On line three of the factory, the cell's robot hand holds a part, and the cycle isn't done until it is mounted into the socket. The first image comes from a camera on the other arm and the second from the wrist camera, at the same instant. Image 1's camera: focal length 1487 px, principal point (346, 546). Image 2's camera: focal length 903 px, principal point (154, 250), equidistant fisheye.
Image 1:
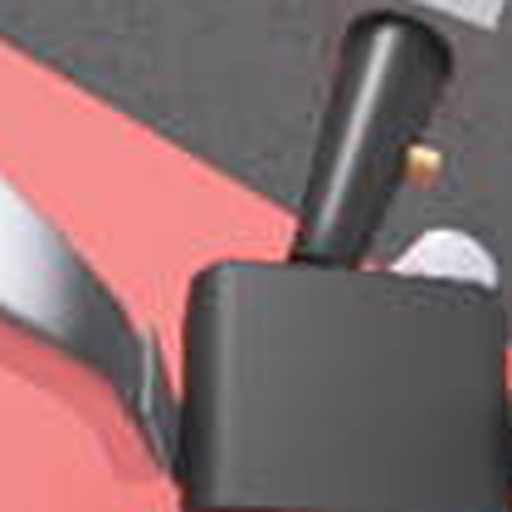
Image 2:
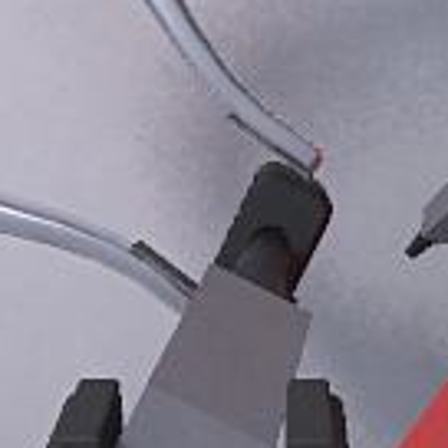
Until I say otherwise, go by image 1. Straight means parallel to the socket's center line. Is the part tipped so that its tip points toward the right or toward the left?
Its tip points toward the left.

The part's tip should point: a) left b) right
b

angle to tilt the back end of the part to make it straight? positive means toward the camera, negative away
+2°

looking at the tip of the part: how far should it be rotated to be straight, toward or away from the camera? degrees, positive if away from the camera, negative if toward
+2°
